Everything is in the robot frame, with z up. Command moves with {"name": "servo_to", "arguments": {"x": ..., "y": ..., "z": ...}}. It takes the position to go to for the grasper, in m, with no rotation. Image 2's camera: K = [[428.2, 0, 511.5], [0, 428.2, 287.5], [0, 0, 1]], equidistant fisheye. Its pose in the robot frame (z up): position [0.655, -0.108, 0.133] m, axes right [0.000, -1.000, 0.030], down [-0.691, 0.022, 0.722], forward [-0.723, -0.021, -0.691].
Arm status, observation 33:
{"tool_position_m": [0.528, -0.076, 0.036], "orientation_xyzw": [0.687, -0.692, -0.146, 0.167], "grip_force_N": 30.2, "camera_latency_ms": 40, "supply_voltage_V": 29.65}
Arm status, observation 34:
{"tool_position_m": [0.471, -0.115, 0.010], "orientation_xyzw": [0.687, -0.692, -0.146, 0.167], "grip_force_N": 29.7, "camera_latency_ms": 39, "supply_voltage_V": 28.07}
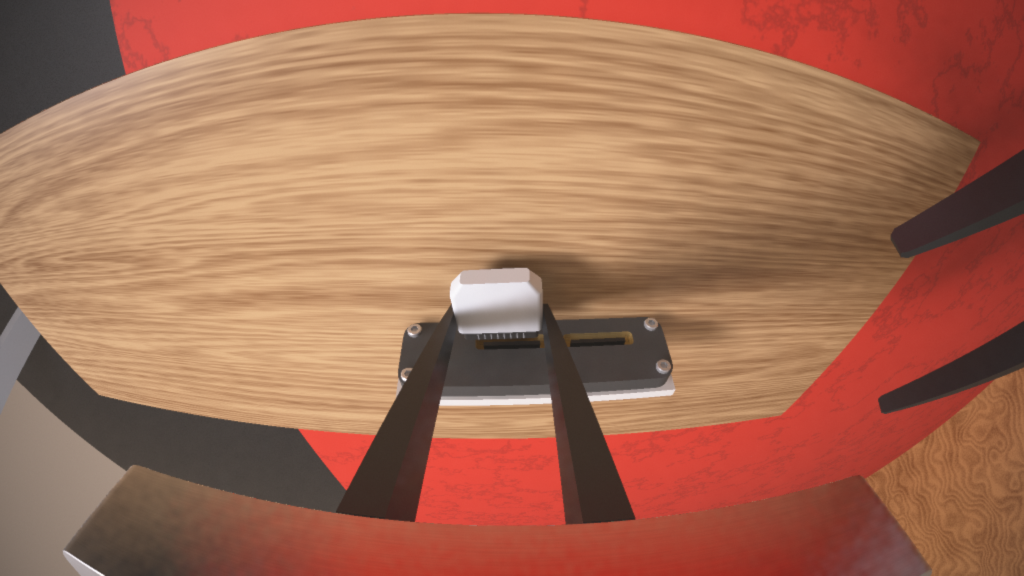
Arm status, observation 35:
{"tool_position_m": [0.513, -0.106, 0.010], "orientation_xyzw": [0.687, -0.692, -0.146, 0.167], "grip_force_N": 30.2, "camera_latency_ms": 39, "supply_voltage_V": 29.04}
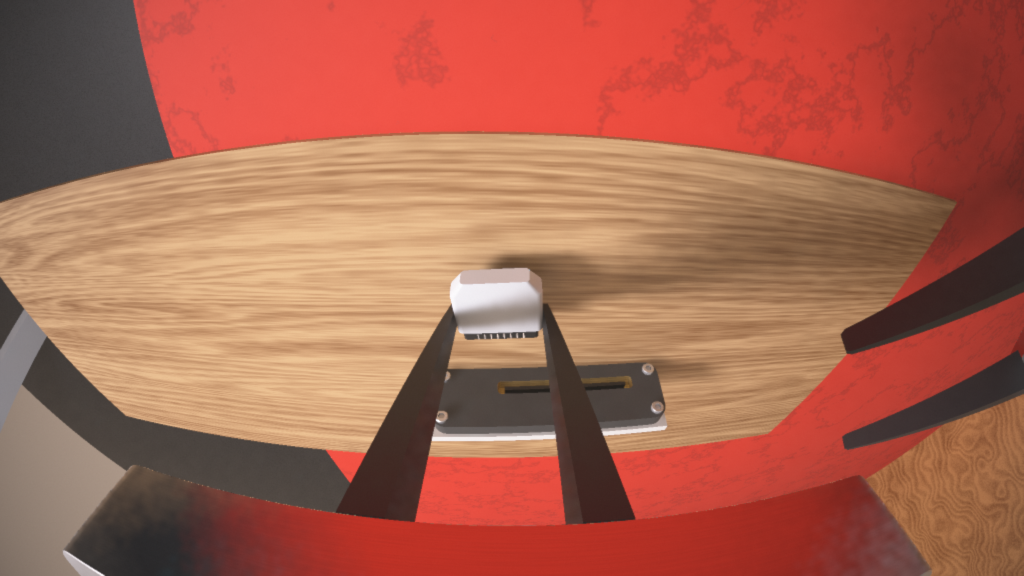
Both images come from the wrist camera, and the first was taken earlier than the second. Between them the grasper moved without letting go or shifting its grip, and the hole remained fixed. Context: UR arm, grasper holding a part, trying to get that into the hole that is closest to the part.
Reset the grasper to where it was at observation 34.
{"name": "servo_to", "arguments": {"x": 0.471, "y": -0.115, "z": 0.010}}
